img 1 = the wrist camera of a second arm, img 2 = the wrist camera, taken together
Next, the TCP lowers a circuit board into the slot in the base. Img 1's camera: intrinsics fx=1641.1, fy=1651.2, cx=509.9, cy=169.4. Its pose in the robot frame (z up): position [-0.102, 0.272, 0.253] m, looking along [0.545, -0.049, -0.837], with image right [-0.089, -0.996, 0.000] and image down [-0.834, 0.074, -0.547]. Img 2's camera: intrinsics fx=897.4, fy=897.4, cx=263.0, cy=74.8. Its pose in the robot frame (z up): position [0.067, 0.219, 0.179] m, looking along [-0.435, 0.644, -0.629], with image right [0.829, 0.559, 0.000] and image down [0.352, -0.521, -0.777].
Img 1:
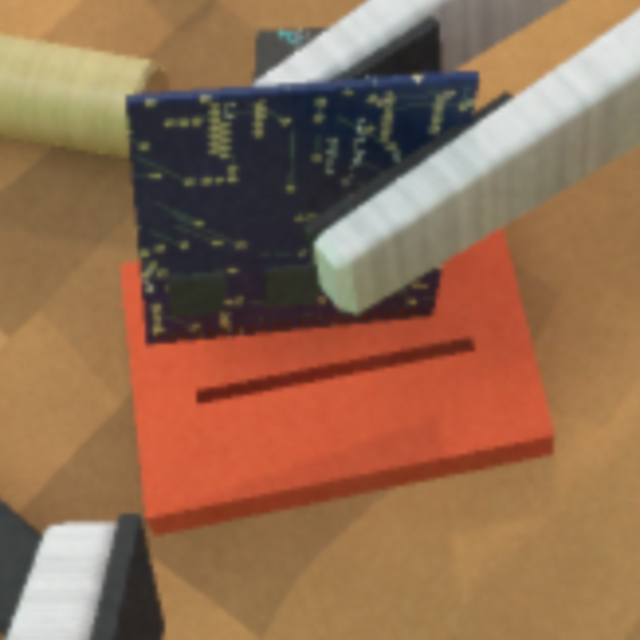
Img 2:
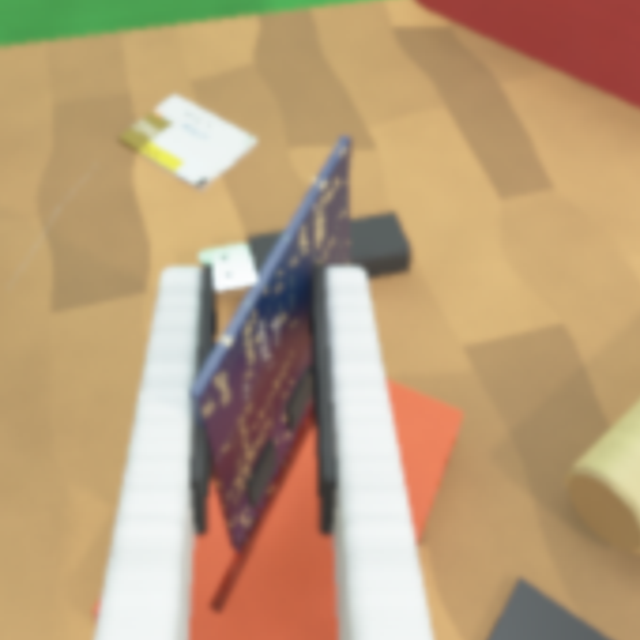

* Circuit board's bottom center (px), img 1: (291, 327)
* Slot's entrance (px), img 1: (336, 370)
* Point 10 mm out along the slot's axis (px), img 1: (330, 342)
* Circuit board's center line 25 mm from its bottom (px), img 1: (296, 242)
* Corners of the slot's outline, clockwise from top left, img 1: (195, 390), (471, 336), (475, 350), (197, 404)
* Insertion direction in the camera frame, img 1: [0.00, 0.55, 0.84]
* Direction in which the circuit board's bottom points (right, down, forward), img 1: [-0.14, 0.57, 0.81]
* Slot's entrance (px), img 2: (272, 493)
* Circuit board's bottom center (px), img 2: (294, 433)
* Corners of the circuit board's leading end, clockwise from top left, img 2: (340, 333), (347, 336), (240, 552), (232, 547)
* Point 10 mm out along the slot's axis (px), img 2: (273, 467)
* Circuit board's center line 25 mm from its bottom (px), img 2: (289, 373)
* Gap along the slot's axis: 14.4 mm
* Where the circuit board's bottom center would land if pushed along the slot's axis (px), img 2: (292, 472)
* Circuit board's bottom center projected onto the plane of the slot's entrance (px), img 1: (301, 367)
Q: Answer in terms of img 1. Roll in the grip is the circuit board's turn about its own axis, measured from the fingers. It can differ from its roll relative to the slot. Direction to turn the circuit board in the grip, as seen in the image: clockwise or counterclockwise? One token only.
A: counterclockwise
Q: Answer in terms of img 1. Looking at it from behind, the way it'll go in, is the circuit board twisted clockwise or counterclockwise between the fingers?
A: clockwise
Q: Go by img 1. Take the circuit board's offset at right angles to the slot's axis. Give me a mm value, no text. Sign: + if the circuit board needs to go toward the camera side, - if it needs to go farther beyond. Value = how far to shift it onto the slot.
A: 1.9
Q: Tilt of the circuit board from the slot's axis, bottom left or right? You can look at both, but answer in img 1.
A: Left
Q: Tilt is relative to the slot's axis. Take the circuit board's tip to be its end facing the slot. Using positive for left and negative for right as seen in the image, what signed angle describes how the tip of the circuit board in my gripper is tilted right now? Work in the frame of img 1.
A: 8°
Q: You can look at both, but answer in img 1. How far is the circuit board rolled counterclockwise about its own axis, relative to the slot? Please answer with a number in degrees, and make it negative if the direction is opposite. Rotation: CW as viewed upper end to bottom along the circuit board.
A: -1
